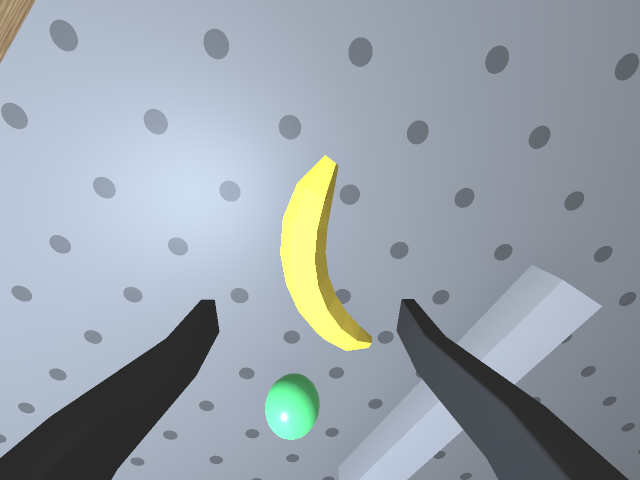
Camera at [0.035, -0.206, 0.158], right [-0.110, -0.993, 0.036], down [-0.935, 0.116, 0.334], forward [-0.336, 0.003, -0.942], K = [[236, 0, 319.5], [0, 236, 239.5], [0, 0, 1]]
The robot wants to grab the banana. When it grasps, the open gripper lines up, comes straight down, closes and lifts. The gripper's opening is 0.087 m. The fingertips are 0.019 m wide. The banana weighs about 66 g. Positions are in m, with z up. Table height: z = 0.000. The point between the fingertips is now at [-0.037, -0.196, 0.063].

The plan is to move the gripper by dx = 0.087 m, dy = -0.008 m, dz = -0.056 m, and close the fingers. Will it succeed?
No.

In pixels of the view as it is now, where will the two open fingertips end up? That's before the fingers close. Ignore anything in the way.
[228, 125] and [378, 130]

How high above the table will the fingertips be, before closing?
0.007 m

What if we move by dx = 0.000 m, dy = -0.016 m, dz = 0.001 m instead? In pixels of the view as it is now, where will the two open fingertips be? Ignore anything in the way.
[250, 313] and [432, 312]

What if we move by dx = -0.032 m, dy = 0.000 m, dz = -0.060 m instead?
[257, 300] and [371, 300]
